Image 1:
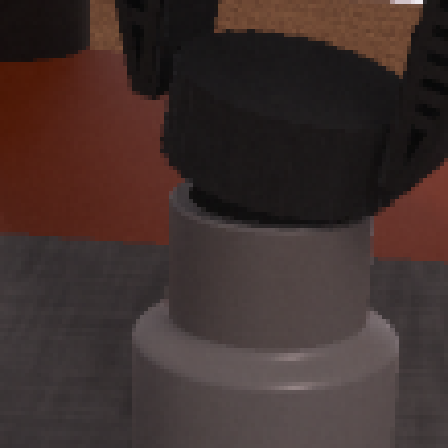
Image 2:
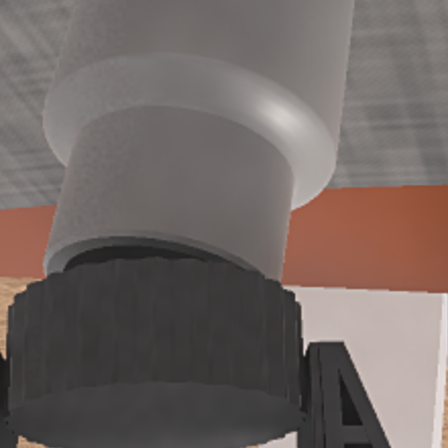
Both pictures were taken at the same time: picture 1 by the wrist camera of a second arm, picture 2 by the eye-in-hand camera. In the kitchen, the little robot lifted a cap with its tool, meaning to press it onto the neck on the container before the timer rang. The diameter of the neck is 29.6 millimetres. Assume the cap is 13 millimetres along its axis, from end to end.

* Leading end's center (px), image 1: (282, 164)
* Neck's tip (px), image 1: (272, 196)
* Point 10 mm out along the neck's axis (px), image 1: (275, 128)
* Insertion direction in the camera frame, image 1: [-0.07, 0.92, 0.38]
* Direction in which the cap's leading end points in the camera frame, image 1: [-0.22, 0.86, 0.47]
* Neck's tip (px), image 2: (158, 291)
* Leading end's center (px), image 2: (154, 316)
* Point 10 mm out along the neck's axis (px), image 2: (144, 366)
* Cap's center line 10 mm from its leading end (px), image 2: (155, 397)
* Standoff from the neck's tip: 4 mm
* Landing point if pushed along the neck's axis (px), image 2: (160, 284)
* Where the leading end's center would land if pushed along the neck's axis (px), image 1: (280, 193)
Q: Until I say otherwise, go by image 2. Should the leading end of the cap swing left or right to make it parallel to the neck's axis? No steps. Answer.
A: Right
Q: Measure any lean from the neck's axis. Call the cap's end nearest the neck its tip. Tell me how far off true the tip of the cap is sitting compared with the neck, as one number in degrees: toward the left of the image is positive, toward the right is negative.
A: 10°
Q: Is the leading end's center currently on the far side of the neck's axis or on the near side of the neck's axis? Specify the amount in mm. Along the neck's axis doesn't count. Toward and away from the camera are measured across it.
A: Near side, 2 mm
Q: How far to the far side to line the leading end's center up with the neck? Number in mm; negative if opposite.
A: +2
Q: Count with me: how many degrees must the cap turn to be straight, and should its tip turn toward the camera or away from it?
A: 2 degrees, away from the camera.
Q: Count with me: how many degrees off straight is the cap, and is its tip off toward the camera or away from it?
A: 2 degrees, toward the camera.
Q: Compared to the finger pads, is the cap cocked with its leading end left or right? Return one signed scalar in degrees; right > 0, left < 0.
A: 0
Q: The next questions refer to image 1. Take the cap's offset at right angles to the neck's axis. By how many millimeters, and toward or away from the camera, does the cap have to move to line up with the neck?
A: 2 mm toward the camera.
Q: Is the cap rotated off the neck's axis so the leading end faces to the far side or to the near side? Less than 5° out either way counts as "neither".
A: Far side
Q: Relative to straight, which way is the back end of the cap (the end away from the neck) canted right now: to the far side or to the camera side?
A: Camera side
